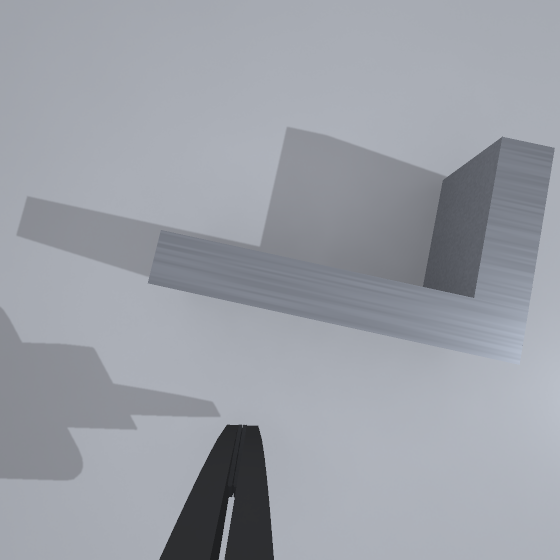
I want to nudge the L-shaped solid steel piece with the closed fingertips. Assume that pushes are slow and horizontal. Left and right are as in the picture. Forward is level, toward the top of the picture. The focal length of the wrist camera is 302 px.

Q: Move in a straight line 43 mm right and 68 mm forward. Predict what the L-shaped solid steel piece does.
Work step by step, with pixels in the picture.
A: The push goes from (242, 429) to (371, 222).
In the picture, it goes mostly up.
The center of mass is at (375, 277). Projected to the push's height, it's at (368, 278).
The push's line passes left of the center of mass.
Pushing up, left of the center of mass, turns it clockwise.
Answer: It slides, and turns clockwise by about 20° (seen from above).

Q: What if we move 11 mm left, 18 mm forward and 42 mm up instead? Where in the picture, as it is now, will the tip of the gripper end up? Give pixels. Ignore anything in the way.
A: (156, 425)

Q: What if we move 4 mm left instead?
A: (230, 429)
